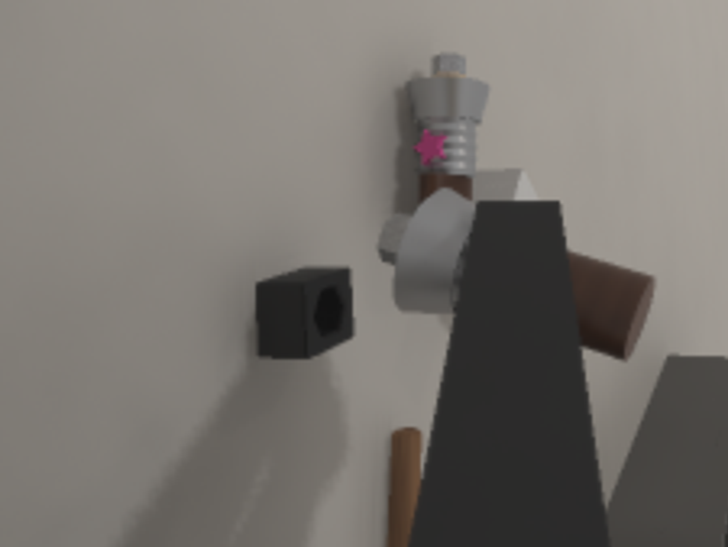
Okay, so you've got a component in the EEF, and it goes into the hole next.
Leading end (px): (389, 236)
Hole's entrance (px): (330, 311)
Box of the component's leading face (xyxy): [376, 214, 400, 258]
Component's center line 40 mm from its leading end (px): (590, 300)
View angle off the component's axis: 65°
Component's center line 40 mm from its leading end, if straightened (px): (590, 231)
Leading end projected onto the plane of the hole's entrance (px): (314, 238)
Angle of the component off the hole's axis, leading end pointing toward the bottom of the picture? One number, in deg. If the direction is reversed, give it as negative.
-16
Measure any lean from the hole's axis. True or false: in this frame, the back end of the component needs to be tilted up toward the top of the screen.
True
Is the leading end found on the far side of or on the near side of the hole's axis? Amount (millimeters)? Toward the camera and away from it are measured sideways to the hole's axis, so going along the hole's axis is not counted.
Near side, 6.7 mm
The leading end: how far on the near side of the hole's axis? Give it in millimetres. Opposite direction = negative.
6.7
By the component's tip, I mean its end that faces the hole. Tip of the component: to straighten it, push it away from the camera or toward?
Away
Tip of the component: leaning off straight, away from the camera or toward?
Toward
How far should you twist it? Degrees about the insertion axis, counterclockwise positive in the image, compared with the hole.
-15
